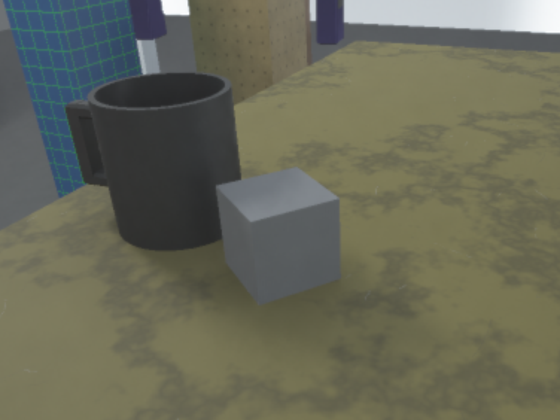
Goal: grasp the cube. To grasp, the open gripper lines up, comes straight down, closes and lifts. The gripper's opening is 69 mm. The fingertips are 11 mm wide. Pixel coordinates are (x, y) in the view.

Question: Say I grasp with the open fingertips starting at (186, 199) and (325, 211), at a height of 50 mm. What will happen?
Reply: The fingers miss it, and close on air.
